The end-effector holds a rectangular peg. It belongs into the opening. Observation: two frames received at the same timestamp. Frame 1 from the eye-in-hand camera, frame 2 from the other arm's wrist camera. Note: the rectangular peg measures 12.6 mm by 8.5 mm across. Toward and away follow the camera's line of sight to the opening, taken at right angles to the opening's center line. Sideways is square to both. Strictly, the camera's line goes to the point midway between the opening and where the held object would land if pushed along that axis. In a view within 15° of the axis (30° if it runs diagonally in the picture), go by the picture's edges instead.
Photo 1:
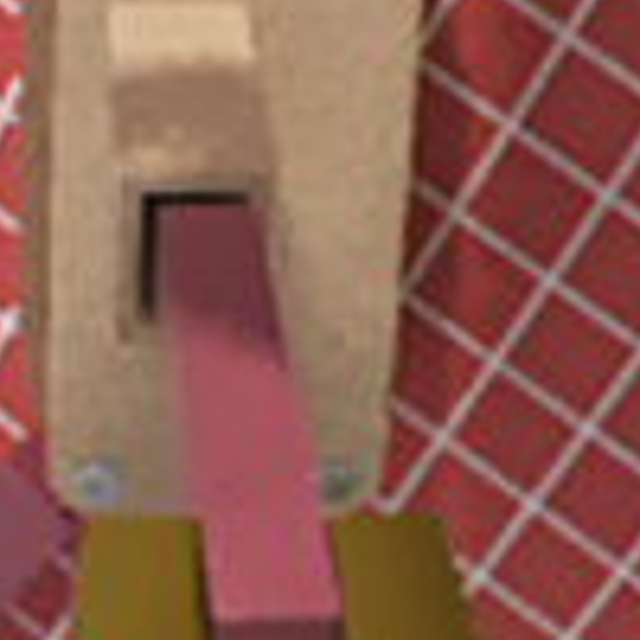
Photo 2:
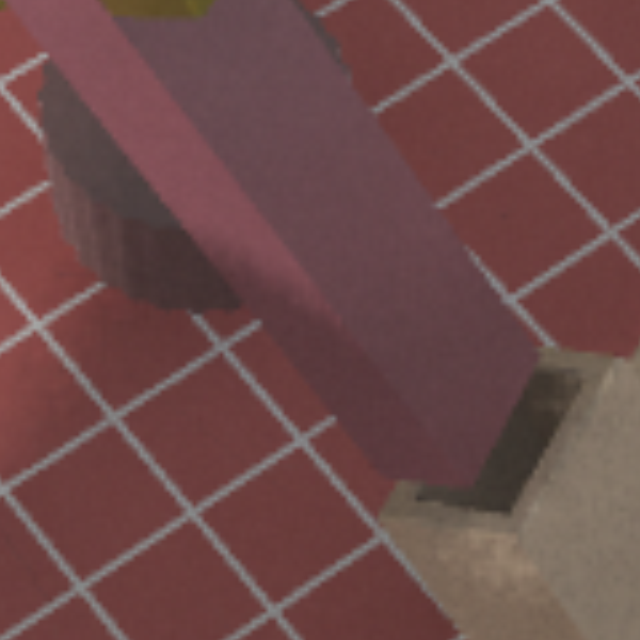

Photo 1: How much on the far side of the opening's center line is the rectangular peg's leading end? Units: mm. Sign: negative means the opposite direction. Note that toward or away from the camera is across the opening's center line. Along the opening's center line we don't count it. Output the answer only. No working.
-0.9

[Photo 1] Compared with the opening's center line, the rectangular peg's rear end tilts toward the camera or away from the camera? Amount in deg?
Toward, 1 degree

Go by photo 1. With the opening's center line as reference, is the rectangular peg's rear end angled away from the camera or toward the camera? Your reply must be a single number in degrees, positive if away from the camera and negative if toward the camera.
-1

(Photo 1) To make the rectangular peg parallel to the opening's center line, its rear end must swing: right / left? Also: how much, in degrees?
Left, 1 degree

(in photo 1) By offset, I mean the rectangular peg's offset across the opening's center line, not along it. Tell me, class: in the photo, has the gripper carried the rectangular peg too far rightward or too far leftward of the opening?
It has carried it too far rightward.

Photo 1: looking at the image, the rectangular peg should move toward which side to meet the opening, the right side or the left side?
the left side
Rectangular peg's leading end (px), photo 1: (205, 266)
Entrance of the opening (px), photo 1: (190, 261)
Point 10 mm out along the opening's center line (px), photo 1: (195, 315)
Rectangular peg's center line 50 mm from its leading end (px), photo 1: (256, 580)
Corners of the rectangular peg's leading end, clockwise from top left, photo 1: (157, 203), (255, 201), (251, 328), (156, 330)
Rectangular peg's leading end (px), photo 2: (463, 419)
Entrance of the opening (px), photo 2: (498, 434)
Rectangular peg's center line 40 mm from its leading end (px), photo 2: (196, 59)
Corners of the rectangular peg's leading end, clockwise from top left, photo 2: (455, 349), (543, 358), (472, 492), (384, 480)
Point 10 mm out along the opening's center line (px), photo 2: (442, 351)
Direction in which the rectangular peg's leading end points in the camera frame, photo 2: [0.46, 0.59, 0.67]
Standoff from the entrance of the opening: 3.0 mm
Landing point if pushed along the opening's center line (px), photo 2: (480, 443)
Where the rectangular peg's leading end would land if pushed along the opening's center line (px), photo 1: (203, 250)

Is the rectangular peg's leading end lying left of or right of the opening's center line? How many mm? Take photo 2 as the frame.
Left, 1.5 mm

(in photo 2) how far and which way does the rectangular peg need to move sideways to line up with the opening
1.5 mm right
